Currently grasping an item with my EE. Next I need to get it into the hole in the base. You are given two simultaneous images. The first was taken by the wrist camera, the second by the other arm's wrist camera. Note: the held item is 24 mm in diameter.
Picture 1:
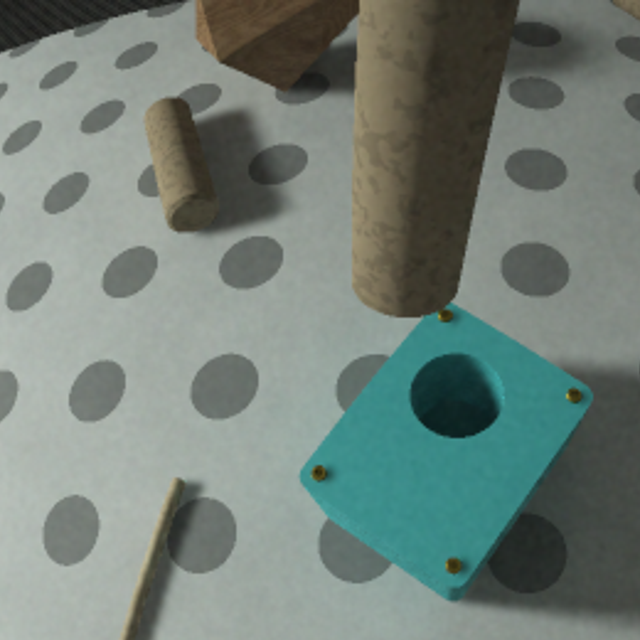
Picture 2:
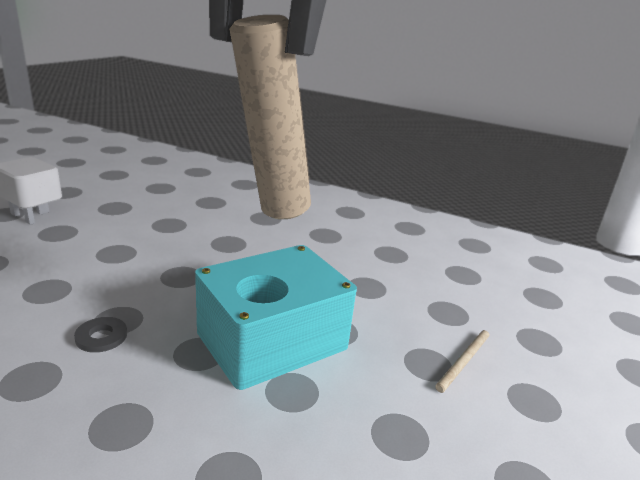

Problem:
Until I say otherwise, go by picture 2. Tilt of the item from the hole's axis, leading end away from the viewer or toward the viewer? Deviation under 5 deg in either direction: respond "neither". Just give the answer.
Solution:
Away

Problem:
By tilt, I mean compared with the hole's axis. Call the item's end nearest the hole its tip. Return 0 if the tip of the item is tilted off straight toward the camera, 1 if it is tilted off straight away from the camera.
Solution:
1

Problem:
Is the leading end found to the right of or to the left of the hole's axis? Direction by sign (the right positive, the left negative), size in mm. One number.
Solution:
9.7

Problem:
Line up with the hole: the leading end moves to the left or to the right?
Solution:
Left

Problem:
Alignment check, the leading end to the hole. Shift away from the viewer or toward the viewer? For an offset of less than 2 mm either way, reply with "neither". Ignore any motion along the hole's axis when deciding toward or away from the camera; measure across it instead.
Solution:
Away

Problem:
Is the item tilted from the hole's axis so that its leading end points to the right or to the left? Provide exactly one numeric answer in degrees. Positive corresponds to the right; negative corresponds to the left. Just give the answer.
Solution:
10.3

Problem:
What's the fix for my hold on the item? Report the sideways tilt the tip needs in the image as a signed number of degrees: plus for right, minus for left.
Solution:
-10.3°
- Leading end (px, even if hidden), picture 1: (404, 285)
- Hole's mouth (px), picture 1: (456, 394)
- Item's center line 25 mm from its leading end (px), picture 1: (413, 200)
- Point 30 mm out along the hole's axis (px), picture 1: (459, 347)
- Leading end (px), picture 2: (286, 208)
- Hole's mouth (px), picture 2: (262, 288)
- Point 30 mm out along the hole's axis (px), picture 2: (265, 239)
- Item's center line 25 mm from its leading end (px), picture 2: (279, 160)
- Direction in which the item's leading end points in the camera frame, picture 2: [0.08, 0.81, 0.57]
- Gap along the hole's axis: 52.2 mm
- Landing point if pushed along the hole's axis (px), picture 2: (280, 298)
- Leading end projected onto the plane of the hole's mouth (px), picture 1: (414, 381)
